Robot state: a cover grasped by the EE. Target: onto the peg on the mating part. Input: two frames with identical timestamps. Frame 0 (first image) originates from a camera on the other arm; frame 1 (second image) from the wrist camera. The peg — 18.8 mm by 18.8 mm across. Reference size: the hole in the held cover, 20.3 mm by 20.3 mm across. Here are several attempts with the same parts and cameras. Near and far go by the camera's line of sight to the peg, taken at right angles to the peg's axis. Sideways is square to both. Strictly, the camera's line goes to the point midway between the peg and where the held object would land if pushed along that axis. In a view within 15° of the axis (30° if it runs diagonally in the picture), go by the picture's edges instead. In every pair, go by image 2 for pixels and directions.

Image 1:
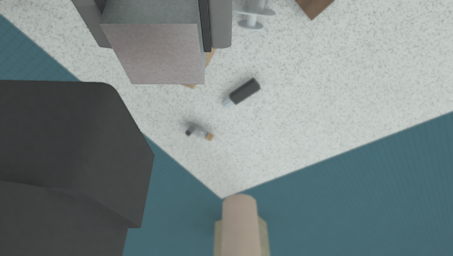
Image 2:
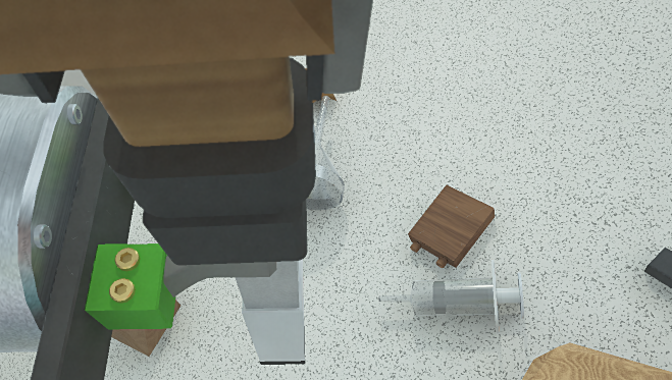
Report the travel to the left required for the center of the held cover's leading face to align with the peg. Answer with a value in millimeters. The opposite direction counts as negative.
-3.9
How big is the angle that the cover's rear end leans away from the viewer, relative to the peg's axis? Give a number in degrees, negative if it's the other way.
-1
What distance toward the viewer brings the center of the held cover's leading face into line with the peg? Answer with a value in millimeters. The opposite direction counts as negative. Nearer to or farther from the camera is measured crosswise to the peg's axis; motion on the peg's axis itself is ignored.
-13.8
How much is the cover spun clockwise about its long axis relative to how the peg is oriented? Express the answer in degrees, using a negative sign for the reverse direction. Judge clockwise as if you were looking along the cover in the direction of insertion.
0

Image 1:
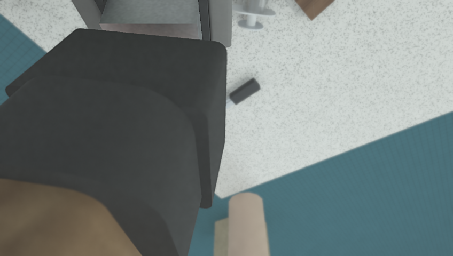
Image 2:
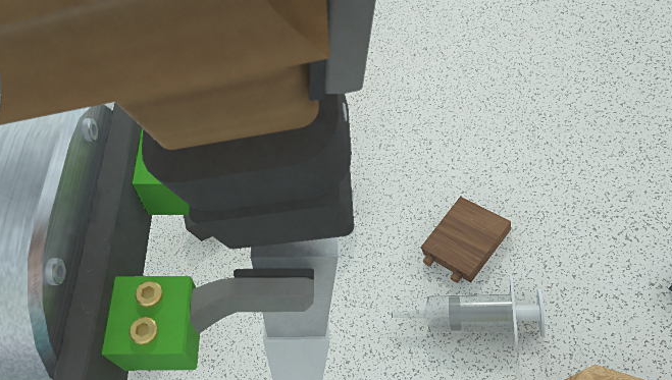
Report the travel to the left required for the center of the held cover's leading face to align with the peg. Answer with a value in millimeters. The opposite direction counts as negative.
-1.4
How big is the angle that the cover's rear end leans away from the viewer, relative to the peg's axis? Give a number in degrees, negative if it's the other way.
-9
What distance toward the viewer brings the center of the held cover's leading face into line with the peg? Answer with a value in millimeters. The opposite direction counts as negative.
2.1
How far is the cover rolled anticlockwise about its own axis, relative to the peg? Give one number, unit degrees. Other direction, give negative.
0

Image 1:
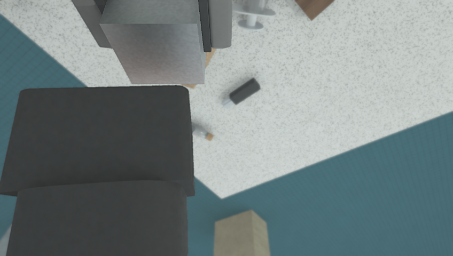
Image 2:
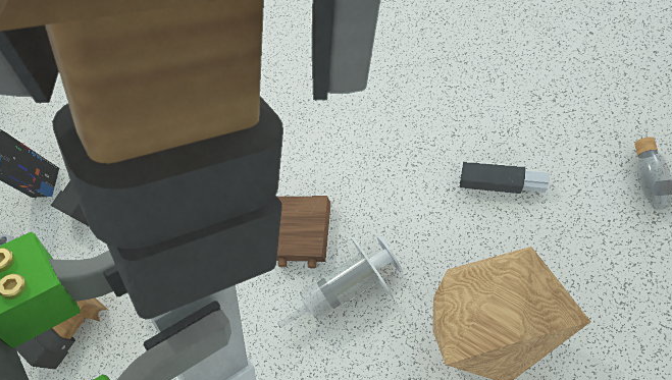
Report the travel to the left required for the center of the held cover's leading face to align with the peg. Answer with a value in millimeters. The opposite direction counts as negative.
3.6
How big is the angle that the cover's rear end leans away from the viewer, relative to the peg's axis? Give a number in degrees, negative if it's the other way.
6
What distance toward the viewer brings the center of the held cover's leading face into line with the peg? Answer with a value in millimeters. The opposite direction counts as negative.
-4.9
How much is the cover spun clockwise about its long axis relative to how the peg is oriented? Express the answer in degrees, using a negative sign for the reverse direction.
5
